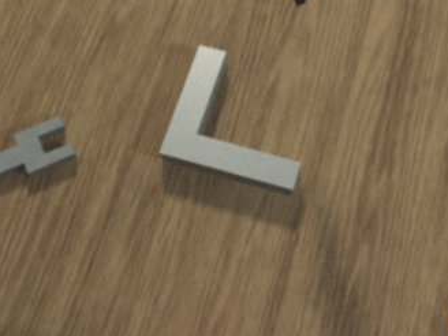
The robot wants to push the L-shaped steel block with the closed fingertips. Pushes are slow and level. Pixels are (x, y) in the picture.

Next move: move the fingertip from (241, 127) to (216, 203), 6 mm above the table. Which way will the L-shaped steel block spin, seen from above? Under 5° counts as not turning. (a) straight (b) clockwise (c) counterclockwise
b
